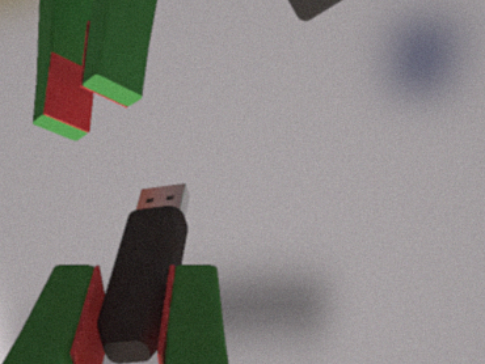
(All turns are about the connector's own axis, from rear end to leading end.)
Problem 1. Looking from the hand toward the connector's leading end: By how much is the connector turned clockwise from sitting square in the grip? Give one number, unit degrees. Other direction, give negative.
-11
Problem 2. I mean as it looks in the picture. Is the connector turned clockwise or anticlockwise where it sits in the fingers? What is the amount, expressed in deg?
anticlockwise, 11°
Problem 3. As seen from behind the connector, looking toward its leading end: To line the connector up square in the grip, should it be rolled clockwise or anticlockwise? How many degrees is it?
clockwise, 11°
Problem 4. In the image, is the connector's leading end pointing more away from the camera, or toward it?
away
